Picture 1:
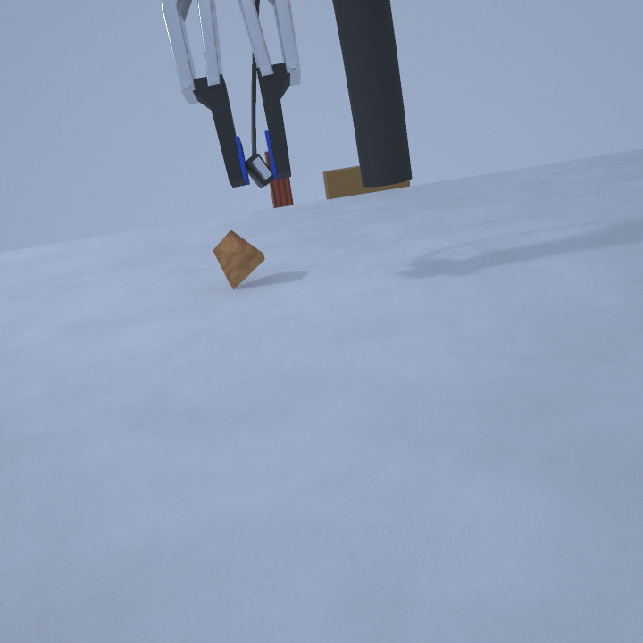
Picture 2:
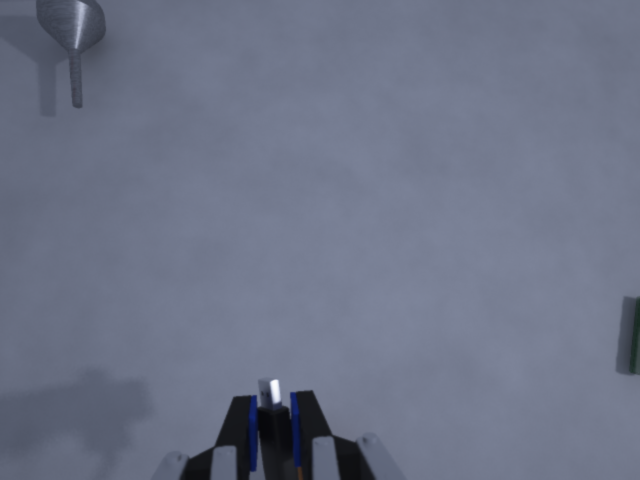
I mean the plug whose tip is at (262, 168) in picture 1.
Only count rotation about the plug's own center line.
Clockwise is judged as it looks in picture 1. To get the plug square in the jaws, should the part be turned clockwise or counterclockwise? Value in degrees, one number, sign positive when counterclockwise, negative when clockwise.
-27
